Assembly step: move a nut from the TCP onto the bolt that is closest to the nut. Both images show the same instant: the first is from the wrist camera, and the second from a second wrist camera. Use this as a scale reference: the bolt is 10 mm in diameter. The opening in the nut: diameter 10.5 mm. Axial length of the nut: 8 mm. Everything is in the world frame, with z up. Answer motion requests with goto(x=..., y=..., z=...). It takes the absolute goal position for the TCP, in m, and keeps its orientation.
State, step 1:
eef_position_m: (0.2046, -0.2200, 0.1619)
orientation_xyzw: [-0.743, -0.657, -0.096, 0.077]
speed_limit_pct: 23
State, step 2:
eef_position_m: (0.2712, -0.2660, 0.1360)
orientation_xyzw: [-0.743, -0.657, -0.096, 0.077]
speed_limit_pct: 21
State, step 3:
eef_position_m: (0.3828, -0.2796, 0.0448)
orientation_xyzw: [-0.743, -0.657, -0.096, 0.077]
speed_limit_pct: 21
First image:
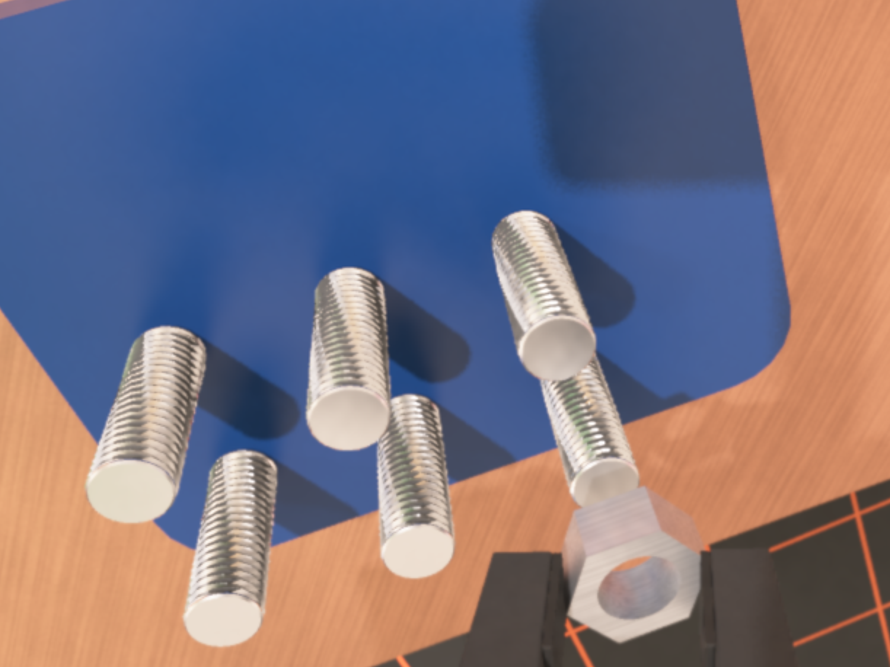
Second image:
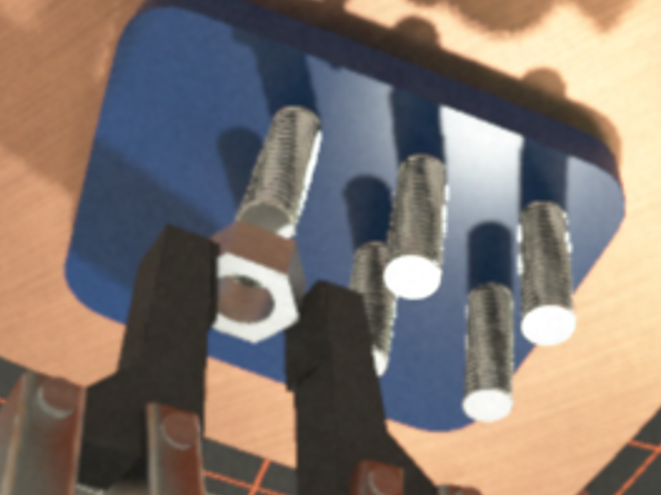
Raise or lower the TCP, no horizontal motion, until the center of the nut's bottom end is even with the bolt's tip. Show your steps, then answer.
Now at (0.3828, -0.2796, 0.0448)
Move by (0.0000, 0.0000, -0.0105)
x: 0.3828 + 0.0000 = 0.3828
y: -0.2796 + 0.0000 = -0.2796
z: 0.0448 - 0.0105 = 0.0343
Answer: goto(x=0.3828, y=-0.2796, z=0.0343)
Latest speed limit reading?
21%
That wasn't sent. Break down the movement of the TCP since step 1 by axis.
(0.1782, -0.0596, -0.1171)
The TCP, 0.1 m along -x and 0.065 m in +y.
goto(x=0.2828, y=-0.2146, z=0.0448)
